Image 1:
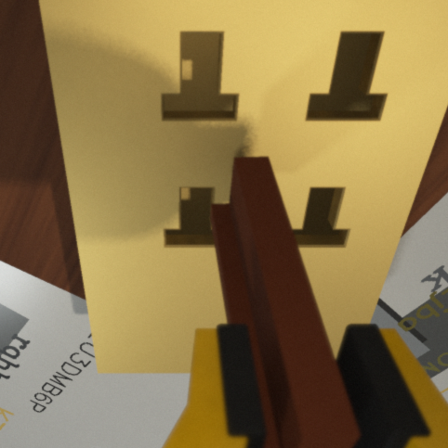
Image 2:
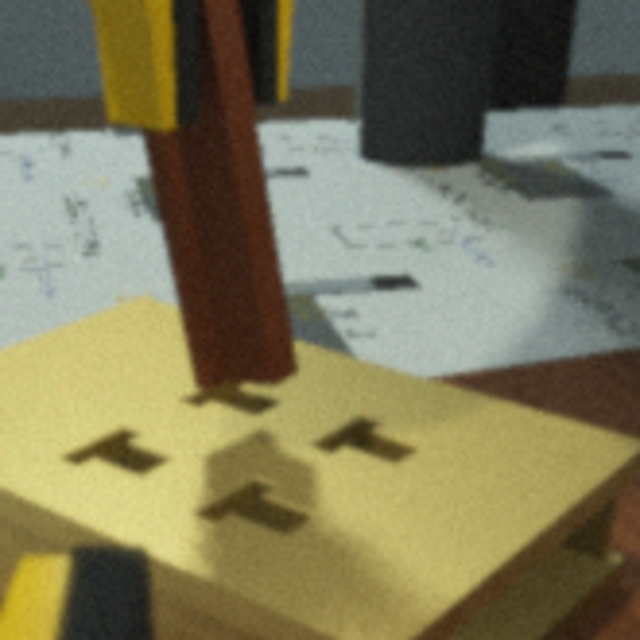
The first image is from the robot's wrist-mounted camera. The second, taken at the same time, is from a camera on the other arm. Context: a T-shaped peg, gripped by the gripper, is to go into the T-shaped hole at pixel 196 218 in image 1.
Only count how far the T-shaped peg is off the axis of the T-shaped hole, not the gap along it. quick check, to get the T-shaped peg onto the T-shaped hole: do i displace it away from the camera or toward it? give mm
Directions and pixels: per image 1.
away from the camera, 13.0 mm

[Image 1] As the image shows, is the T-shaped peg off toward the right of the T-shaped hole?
Yes

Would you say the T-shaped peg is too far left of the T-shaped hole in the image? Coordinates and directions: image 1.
No

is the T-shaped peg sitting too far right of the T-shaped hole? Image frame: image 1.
yes

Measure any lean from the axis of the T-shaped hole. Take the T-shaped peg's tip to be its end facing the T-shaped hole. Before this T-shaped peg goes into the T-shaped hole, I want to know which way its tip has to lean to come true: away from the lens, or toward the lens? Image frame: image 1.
Away from the lens

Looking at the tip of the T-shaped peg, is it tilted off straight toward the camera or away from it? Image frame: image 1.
Toward
